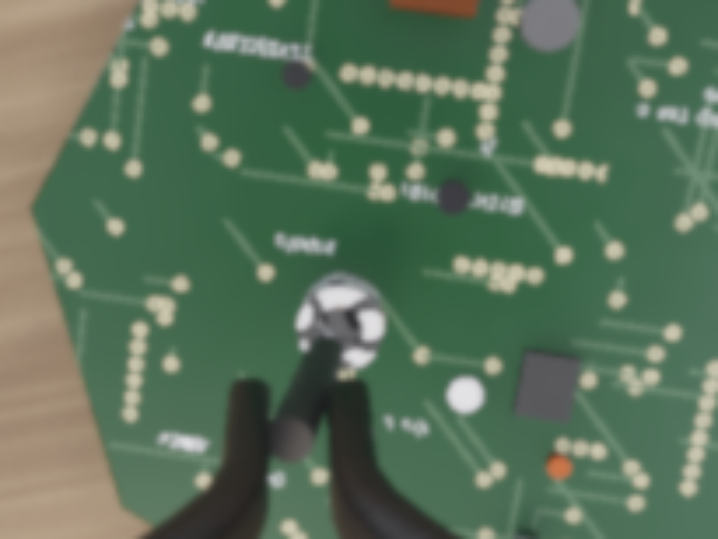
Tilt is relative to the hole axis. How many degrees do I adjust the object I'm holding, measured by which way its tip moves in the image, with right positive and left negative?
-5°
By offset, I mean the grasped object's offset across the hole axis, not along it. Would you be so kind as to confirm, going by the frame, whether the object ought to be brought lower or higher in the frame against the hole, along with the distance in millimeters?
Lower, 1 mm
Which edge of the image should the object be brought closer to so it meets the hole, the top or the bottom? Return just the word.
bottom
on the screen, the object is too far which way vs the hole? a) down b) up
b
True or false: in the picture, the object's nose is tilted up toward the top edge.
True
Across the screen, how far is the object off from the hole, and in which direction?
1 mm to the left
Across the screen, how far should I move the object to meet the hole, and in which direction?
1 mm to the right
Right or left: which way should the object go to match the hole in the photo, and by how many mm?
Right, 1 mm
